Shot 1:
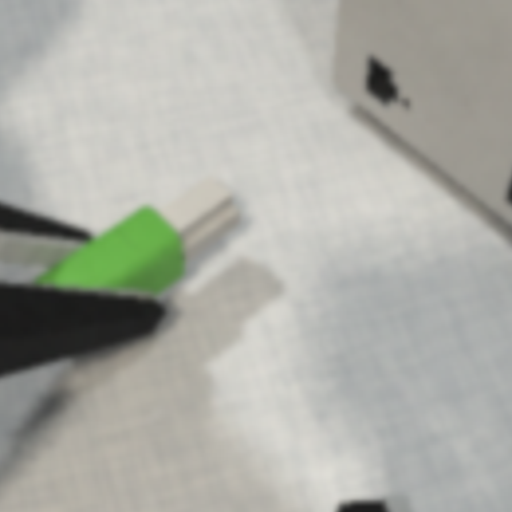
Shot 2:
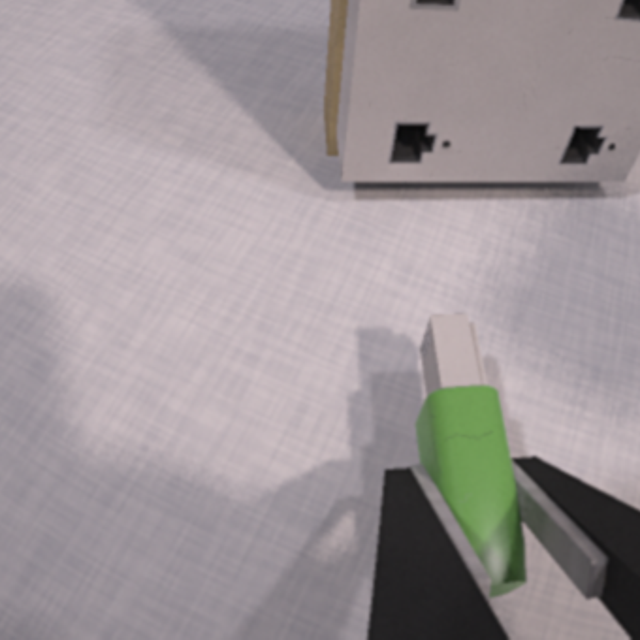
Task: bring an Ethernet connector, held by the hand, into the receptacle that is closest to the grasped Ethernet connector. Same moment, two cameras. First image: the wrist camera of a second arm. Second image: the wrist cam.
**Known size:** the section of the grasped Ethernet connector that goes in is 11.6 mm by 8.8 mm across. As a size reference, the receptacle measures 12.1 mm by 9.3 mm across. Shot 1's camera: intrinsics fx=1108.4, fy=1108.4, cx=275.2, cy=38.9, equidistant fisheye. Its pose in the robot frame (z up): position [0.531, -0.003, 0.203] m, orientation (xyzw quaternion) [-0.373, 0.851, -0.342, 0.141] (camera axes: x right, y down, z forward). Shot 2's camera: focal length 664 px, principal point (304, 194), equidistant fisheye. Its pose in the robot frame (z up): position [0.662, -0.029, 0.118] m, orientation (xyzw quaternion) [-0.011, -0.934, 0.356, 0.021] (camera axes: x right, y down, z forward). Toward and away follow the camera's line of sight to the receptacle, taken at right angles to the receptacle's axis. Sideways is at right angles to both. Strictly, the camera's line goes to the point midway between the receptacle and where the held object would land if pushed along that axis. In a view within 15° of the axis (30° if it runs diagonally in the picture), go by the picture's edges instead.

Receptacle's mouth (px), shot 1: (379, 81)
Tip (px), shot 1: (222, 200)
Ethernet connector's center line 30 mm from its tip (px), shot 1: (106, 281)
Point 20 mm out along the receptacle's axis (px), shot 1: (314, 128)
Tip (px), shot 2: (442, 330)
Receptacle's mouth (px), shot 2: (408, 143)
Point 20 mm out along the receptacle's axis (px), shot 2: (422, 212)
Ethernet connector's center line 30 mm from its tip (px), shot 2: (467, 490)
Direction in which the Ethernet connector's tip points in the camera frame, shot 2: [-0.03, -0.73, 0.68]
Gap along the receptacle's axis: 46 mm
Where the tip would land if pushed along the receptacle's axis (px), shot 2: (408, 148)
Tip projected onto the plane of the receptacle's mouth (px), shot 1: (378, 86)
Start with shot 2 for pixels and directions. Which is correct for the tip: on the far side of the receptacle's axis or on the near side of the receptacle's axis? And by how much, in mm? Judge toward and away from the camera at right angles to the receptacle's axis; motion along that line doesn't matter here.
Far side, 2 mm
